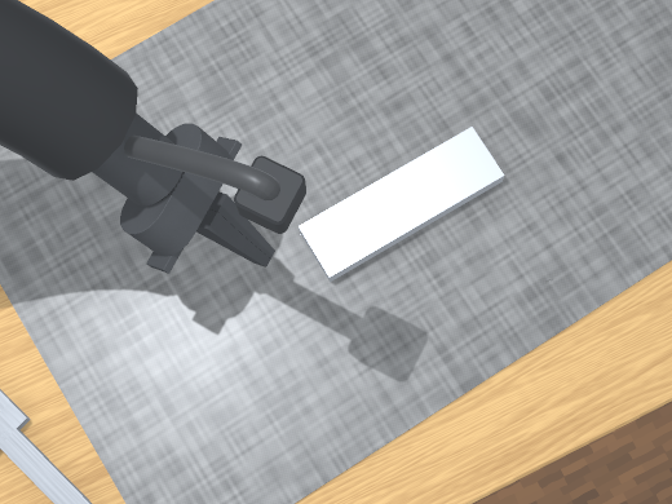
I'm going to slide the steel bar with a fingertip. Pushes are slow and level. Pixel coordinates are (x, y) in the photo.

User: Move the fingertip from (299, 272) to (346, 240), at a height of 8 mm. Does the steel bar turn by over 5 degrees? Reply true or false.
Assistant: false
